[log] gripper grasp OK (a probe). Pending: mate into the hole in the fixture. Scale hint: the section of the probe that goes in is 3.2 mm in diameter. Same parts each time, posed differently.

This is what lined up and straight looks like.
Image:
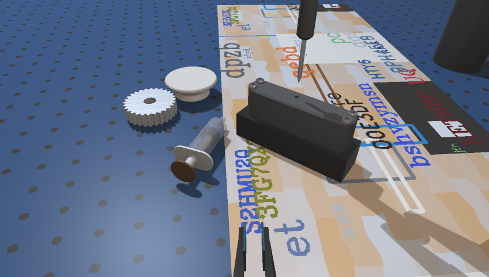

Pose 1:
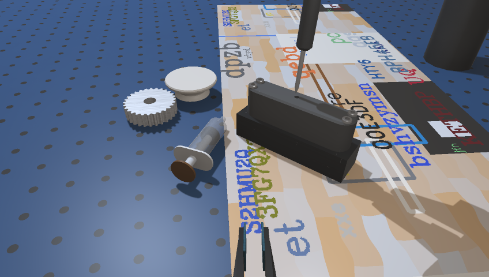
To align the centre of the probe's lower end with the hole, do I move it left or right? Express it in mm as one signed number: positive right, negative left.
1.0

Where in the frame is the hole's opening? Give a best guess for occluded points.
(296, 97)

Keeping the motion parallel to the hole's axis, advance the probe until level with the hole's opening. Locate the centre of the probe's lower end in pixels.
(295, 95)

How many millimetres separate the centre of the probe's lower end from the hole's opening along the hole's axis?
2.1 mm

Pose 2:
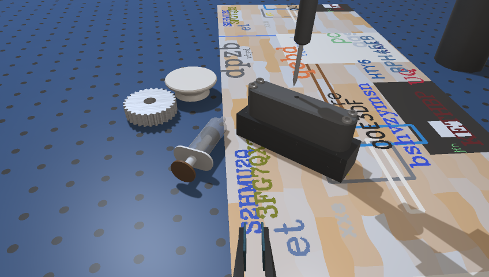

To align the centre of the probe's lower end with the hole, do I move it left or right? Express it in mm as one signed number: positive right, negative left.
3.1

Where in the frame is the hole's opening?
(296, 97)

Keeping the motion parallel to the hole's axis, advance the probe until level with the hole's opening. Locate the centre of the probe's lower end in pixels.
(292, 94)

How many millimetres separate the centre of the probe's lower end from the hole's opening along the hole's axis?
7.0 mm

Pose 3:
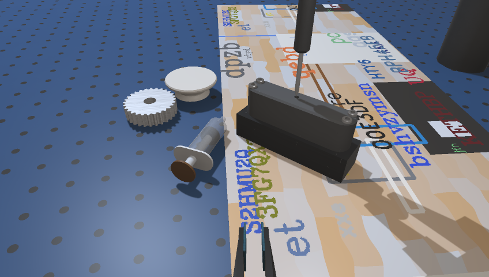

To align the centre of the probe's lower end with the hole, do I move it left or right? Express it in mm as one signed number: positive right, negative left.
0.4

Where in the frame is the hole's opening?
(296, 97)

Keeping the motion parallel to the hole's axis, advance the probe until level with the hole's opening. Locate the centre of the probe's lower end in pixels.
(295, 97)

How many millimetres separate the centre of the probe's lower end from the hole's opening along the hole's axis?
1.4 mm

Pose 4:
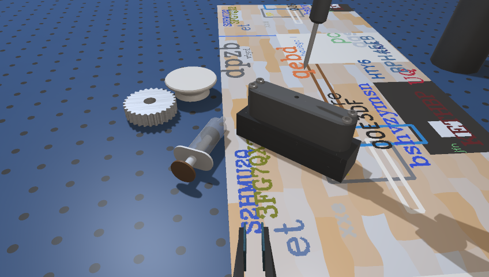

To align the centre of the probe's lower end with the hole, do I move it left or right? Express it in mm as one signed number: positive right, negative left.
-2.6

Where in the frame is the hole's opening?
(296, 97)

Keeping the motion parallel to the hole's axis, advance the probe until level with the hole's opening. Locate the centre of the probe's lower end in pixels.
(300, 96)

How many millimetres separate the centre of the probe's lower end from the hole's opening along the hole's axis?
22.3 mm
